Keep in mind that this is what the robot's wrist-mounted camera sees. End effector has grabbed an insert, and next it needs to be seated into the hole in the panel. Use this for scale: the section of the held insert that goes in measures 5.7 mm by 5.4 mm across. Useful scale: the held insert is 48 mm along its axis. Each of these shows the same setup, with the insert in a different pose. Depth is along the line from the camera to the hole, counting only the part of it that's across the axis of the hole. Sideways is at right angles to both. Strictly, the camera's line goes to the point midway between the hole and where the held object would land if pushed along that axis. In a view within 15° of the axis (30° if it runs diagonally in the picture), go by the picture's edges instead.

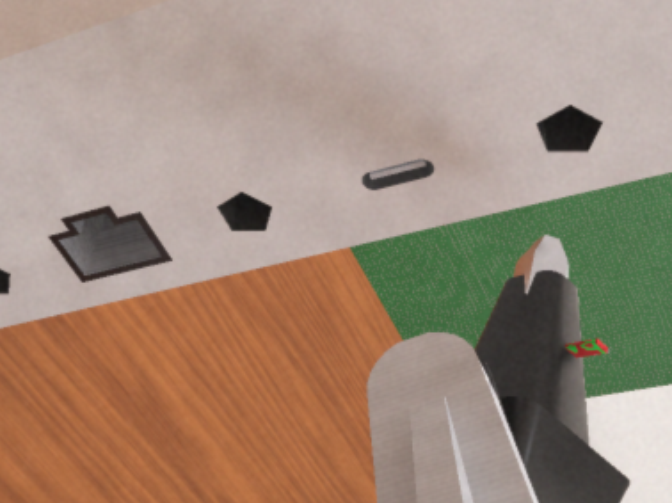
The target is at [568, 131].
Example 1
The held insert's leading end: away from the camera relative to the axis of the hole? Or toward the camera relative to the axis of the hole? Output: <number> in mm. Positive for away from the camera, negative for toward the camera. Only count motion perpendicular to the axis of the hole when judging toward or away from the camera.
10.0

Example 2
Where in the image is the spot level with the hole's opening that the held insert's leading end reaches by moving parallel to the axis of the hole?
[543, 202]

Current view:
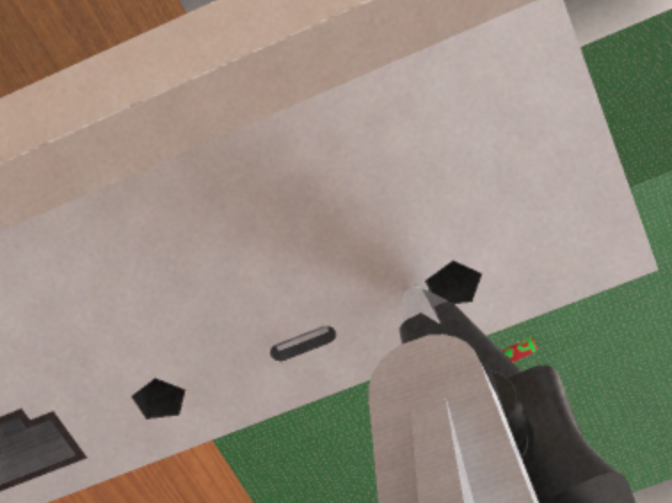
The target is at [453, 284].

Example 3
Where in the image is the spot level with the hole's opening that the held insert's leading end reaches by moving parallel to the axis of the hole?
[412, 289]

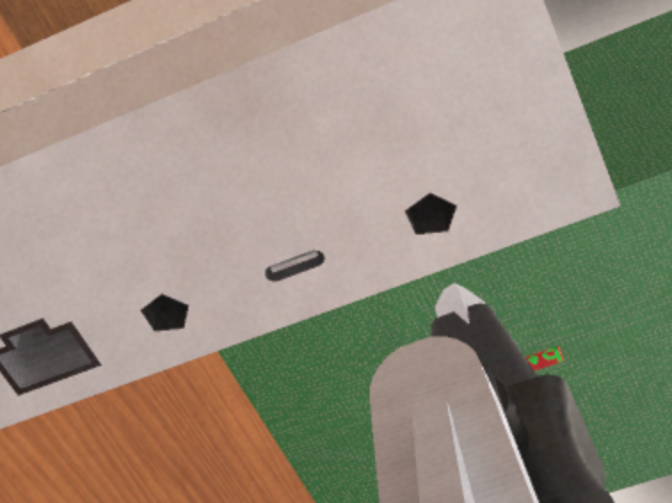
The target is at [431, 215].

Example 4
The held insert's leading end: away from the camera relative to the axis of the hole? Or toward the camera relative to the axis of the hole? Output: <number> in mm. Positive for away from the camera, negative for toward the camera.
0.0

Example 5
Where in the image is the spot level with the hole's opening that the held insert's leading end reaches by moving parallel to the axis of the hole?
[431, 215]

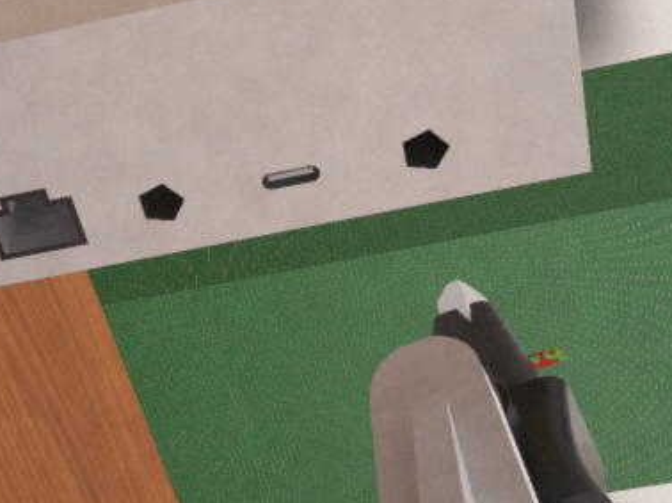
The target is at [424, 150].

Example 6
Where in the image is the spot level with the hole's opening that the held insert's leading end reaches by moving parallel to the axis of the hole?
[415, 153]

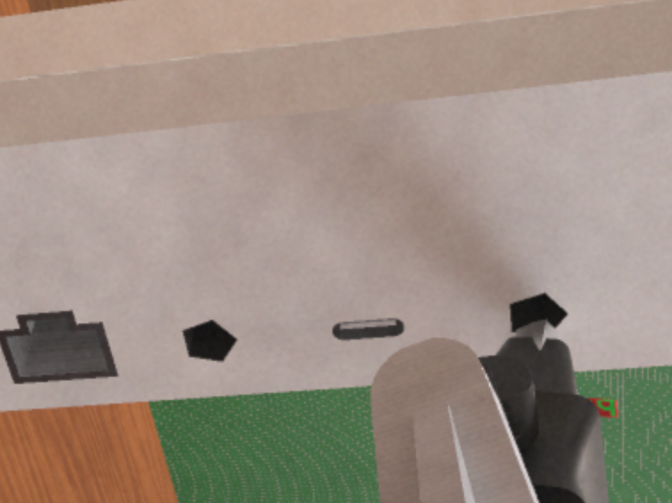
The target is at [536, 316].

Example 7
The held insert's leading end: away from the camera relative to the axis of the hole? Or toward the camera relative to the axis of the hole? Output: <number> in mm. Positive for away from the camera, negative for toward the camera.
1.5

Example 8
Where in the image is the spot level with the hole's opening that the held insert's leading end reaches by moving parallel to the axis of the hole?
[542, 325]

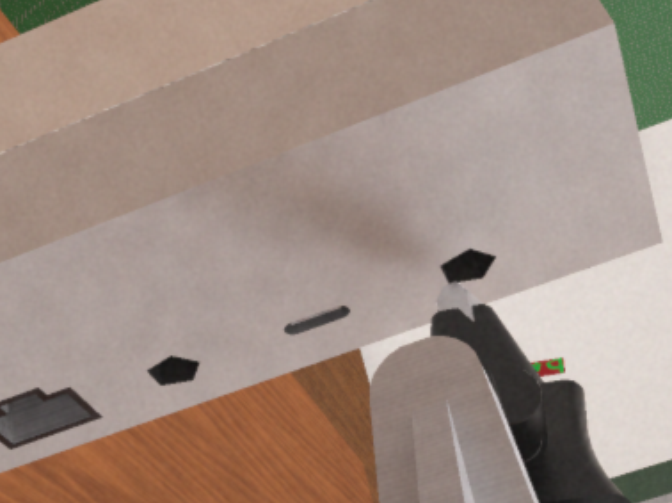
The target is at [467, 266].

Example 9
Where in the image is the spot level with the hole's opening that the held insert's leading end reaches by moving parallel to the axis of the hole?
[445, 269]

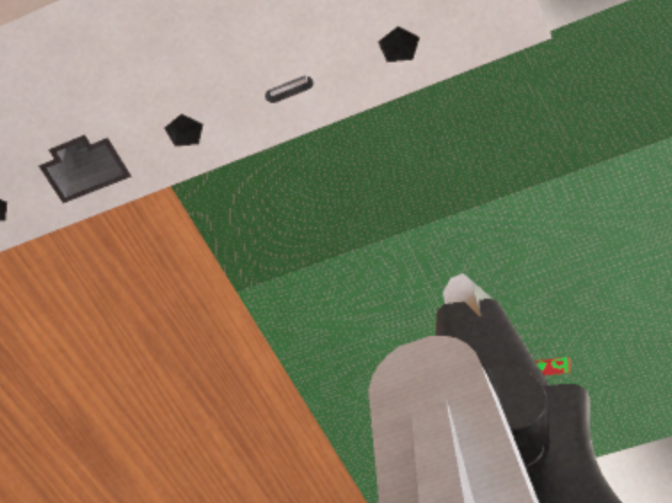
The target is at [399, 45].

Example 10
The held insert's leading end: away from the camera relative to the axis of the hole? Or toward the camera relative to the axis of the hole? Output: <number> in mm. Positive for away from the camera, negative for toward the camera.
2.4

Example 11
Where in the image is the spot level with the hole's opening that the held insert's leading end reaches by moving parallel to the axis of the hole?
[397, 59]

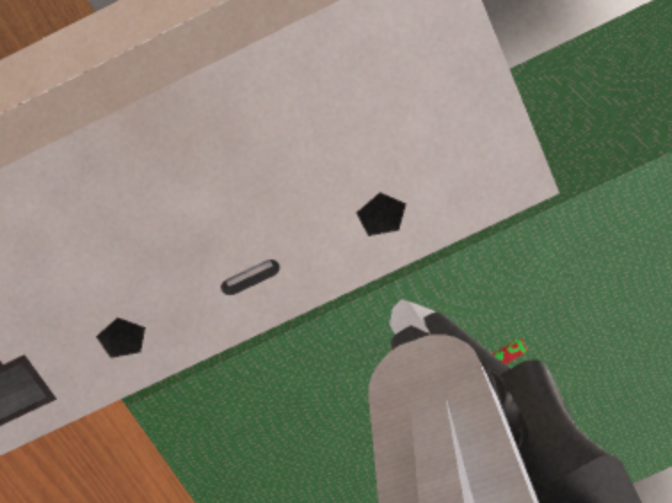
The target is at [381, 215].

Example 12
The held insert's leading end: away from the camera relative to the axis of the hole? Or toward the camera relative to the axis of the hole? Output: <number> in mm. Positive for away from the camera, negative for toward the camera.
1.3

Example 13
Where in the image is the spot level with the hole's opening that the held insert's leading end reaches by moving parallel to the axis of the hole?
[367, 230]
